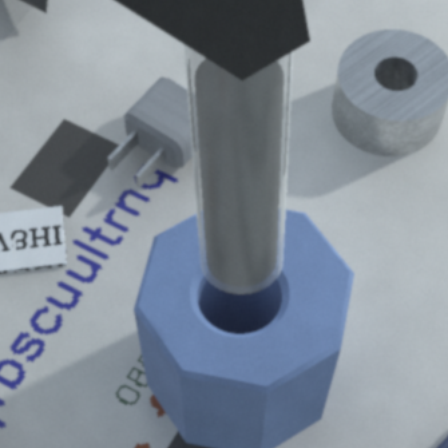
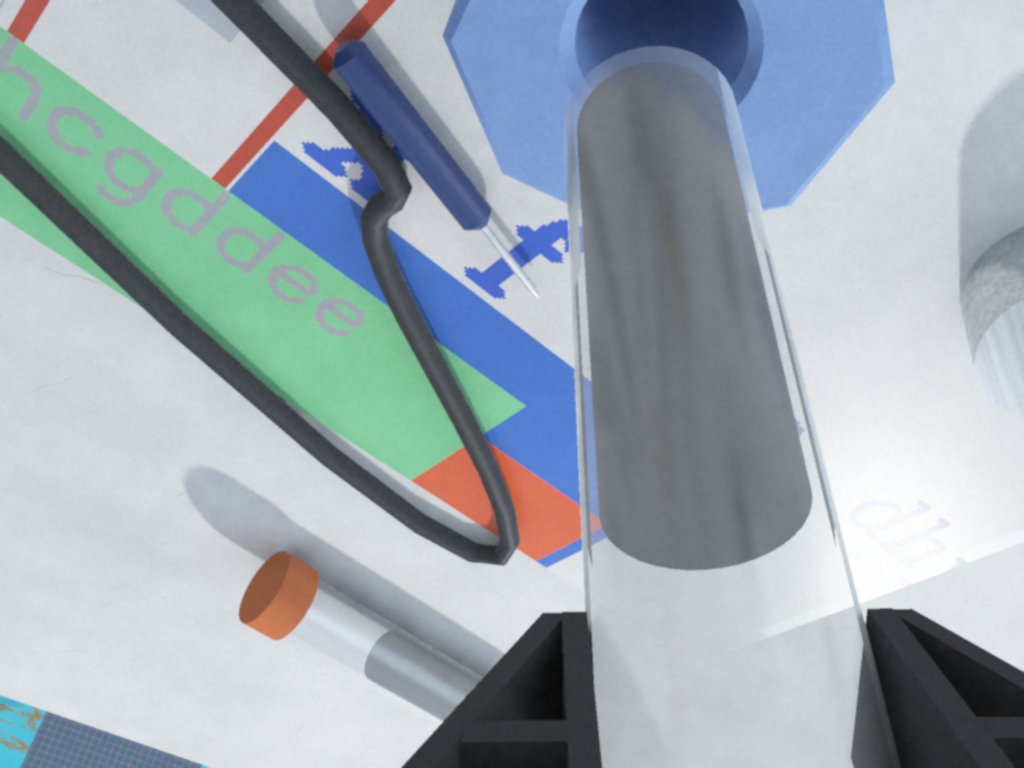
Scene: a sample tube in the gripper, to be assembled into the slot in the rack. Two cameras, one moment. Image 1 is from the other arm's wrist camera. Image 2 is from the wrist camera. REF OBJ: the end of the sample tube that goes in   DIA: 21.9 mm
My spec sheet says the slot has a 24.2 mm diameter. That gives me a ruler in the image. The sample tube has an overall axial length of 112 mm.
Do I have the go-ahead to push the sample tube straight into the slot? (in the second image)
No. Tilt the sample tube's rear end 7° left, pivoting on its tip. Then guide it straight in.
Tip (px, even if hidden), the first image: (241, 262)
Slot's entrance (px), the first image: (239, 292)
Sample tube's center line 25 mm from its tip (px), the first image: (240, 198)
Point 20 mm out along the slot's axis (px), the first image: (241, 255)
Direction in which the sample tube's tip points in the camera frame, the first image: [0.03, 0.51, 0.86]
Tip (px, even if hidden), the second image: (649, 120)
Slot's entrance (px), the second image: (659, 51)
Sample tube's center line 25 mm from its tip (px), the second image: (666, 244)
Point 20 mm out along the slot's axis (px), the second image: (652, 132)
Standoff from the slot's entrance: 17.4 mm
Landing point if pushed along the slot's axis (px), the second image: (655, 51)
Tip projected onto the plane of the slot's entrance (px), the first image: (240, 294)

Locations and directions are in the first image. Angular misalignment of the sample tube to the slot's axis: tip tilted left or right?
Right

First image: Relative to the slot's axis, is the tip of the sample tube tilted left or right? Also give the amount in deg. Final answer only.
Right, 2°
